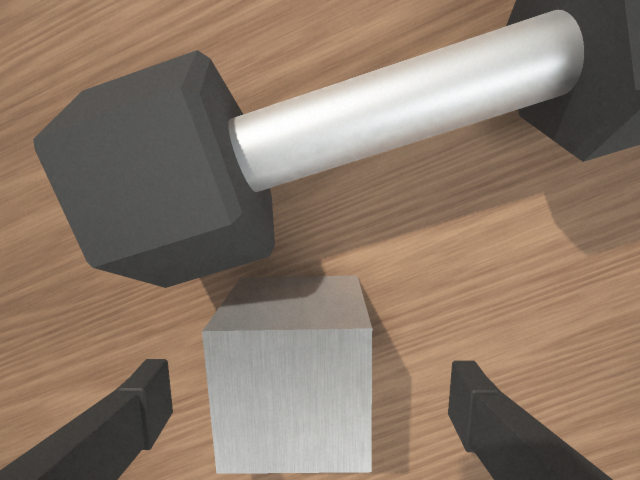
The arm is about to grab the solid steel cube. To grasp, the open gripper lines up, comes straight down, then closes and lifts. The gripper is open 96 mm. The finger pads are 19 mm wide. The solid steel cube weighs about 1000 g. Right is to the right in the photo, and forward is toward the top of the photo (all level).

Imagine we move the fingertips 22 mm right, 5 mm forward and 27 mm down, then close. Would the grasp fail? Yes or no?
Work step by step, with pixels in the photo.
Open fingertips: (249, 336) and (481, 337)
Their height above the table: 11 mm
Way in: a finger hits the solid steel cube at (220, 368).
Answer: Yes
